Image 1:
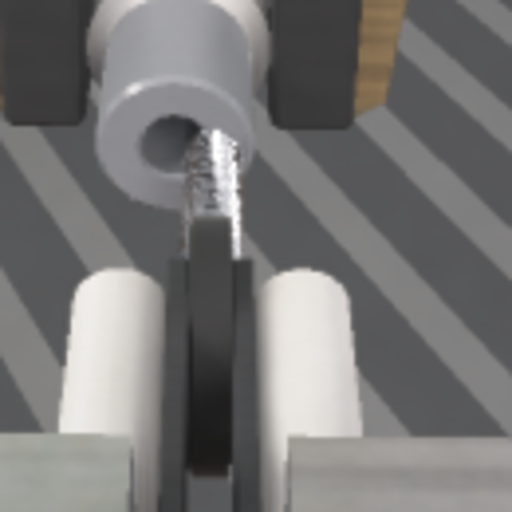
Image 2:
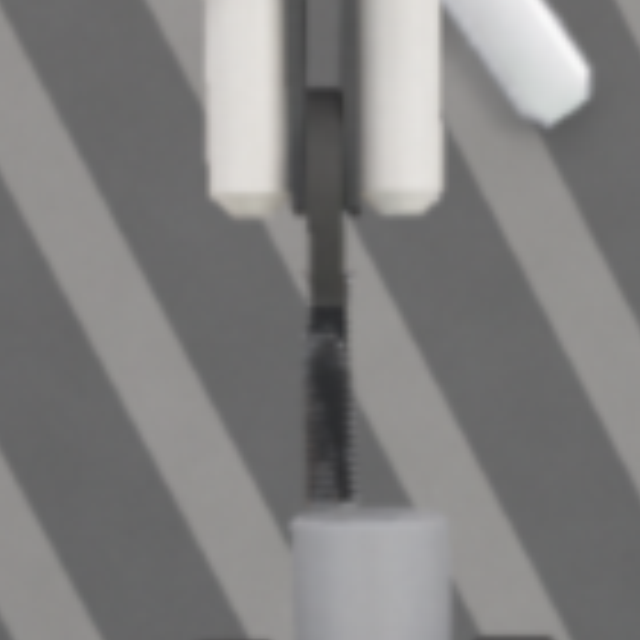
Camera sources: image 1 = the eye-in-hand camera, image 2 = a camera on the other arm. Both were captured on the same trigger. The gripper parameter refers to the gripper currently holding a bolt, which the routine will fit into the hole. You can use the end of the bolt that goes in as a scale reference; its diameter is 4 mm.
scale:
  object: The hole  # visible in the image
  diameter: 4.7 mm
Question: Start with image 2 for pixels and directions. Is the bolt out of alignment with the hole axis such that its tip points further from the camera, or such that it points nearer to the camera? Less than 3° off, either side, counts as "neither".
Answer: neither

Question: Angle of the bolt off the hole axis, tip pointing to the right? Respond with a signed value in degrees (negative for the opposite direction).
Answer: 0

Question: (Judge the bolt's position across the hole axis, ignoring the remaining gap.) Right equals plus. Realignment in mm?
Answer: 2.6 mm

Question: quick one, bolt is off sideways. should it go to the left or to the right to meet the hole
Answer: to the right
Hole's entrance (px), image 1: (174, 147)
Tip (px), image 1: (212, 154)
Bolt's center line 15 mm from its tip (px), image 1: (211, 284)
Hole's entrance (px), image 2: (370, 515)
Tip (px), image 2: (332, 504)
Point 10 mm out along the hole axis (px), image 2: (367, 371)
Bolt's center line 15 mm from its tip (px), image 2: (328, 287)
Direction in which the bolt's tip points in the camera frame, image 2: [0.01, 0.99, 0.12]
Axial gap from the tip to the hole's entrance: 0.8 mm
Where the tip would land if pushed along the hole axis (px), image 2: (332, 516)
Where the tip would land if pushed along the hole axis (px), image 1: (212, 147)

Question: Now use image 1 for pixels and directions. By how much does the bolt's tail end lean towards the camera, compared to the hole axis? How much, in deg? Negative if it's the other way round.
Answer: +1
